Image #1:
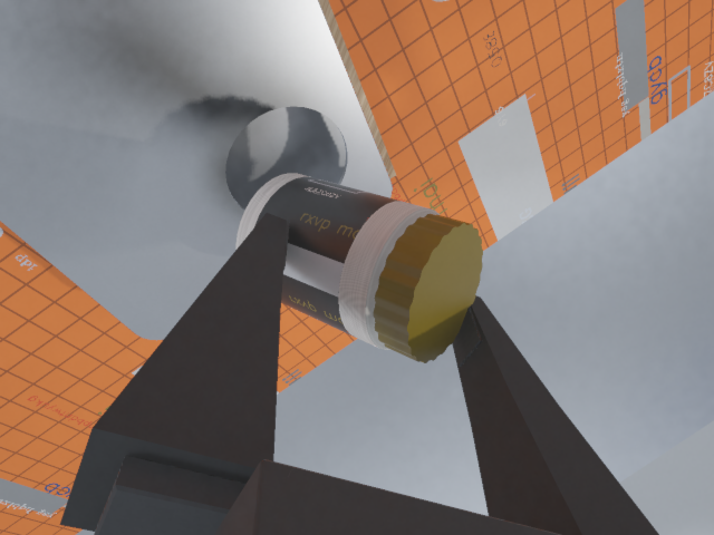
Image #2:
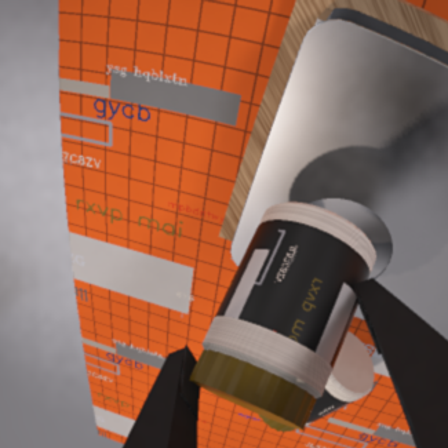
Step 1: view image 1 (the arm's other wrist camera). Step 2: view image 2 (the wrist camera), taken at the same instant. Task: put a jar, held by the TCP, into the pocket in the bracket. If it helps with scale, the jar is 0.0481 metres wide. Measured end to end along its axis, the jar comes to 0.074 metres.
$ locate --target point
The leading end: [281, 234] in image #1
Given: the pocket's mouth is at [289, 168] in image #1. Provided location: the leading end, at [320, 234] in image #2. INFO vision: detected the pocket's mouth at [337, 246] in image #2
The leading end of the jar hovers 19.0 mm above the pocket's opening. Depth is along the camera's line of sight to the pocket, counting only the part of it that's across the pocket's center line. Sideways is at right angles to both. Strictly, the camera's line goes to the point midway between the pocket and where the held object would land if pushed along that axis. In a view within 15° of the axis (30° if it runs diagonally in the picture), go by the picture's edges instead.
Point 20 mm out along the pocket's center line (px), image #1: [305, 192]
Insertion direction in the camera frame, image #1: [-0.38, -0.60, 0.70]
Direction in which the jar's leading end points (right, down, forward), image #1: [-0.78, -0.30, 0.55]
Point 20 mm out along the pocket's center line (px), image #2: [331, 273]
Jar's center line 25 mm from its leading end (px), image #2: [297, 288]
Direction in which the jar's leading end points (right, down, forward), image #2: [0.40, -0.89, 0.20]
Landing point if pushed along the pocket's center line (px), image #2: [326, 209]
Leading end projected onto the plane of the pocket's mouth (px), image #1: [267, 208]

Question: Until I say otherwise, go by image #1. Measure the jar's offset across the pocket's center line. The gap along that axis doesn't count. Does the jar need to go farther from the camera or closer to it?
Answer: Closer to the camera, by 12 mm.

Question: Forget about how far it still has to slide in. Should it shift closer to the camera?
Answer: Yes

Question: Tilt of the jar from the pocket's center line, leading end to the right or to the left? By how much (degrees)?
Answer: Left, 30.2°

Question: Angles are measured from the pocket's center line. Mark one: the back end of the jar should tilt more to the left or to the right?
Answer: left
